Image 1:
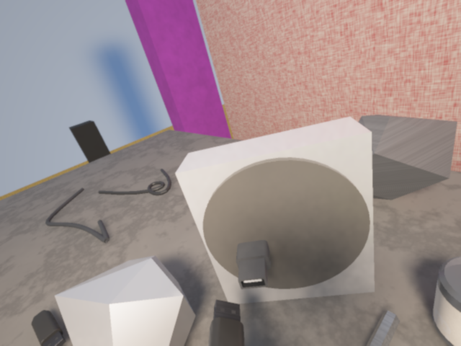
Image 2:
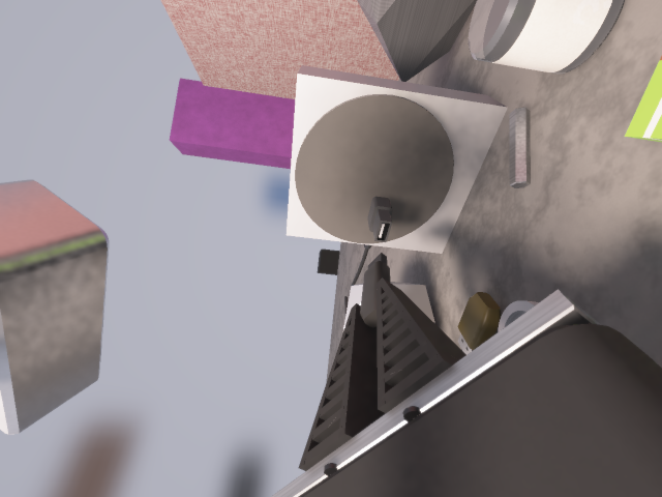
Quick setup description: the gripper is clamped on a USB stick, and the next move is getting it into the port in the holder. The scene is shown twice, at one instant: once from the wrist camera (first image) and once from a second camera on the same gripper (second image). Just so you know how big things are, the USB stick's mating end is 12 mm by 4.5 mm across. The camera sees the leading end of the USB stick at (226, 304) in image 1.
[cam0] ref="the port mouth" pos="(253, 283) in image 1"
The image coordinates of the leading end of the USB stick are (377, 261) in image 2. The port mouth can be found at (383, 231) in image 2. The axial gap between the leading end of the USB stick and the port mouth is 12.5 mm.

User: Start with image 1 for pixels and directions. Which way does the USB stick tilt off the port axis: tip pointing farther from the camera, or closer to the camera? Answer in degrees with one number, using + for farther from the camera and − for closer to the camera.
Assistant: +11

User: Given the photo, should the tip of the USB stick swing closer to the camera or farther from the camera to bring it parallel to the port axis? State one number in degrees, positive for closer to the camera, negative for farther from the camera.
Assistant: +11

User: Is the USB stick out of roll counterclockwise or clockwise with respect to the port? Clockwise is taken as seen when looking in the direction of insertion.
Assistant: clockwise

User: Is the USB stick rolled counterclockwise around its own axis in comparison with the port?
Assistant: no

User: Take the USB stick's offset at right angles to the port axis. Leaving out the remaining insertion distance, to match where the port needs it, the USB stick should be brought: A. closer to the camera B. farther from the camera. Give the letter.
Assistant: A

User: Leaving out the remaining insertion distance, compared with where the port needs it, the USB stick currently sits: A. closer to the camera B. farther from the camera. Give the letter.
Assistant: B

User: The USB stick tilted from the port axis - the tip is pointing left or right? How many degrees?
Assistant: 5° left

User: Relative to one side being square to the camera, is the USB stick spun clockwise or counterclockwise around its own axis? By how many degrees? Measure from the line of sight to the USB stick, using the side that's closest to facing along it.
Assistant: 13° clockwise
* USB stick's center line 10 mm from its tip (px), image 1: (226, 322)
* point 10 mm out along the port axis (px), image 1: (252, 300)
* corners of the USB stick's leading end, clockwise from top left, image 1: (216, 298), (239, 303), (237, 310), (214, 306)
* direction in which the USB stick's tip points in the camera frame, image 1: [0.00, -0.27, 0.96]
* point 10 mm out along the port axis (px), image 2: (385, 241)
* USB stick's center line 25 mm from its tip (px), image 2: (376, 285)
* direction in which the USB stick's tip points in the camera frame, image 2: [0.15, -0.46, 0.88]
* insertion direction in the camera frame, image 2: [0.01, -0.61, 0.80]
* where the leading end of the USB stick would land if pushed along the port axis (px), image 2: (375, 248)
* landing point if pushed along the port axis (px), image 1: (229, 283)
